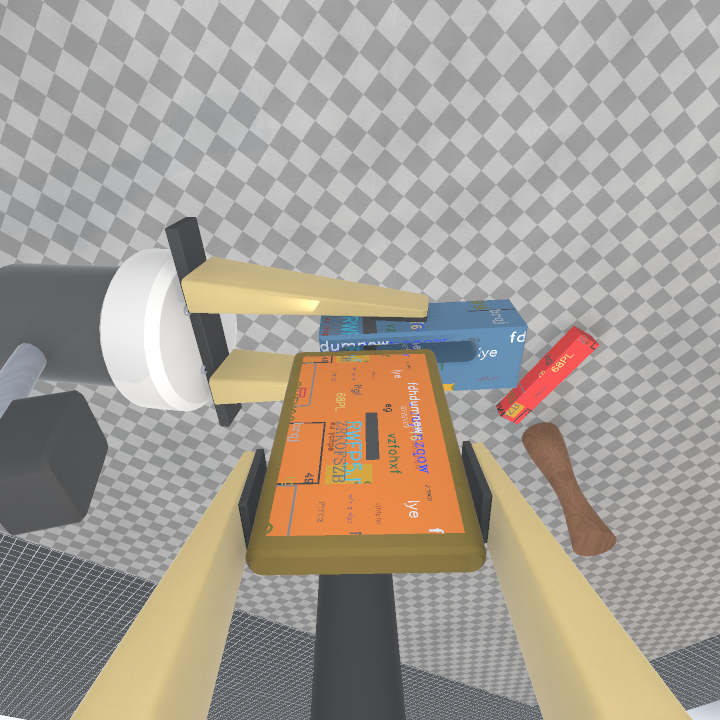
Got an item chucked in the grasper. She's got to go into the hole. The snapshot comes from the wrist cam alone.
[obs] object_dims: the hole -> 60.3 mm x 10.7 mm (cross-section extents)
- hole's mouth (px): (407, 355)
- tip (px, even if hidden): (364, 359)
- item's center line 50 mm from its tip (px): (364, 439)
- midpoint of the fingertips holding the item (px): (364, 466)
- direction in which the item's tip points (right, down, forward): [0.00, -0.54, 0.84]
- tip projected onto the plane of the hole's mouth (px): (364, 355)
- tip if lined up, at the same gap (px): (408, 359)

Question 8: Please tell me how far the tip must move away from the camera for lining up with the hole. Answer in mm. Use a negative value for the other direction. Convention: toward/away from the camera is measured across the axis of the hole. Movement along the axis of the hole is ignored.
2.9

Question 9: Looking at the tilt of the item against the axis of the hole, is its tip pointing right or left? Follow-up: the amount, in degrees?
right, 1.3°
